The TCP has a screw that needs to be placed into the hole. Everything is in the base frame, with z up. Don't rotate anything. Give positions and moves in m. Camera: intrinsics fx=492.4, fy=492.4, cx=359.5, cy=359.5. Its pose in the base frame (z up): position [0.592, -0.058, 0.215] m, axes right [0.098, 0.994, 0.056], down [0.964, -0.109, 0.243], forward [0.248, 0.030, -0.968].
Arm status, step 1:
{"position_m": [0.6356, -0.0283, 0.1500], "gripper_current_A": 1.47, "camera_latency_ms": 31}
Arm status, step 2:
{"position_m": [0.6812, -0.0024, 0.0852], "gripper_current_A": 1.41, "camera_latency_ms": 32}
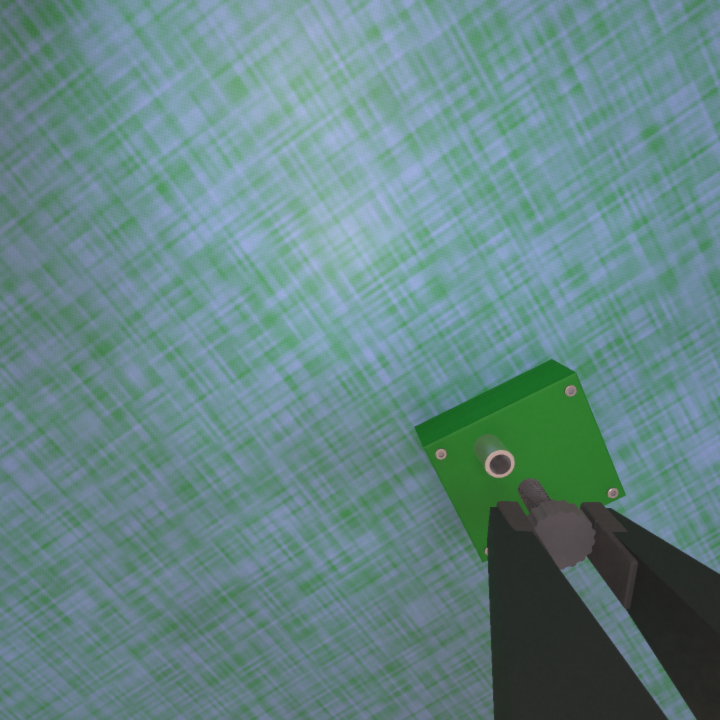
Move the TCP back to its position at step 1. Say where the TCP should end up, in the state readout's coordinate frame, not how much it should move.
[0.6356, -0.0283, 0.1500]
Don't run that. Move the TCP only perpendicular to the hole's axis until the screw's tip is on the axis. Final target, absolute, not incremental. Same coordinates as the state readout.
[0.6856, -0.0033, 0.0852]
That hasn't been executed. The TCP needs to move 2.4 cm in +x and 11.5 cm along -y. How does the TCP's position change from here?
[0.0240, -0.1150, 0.0000]
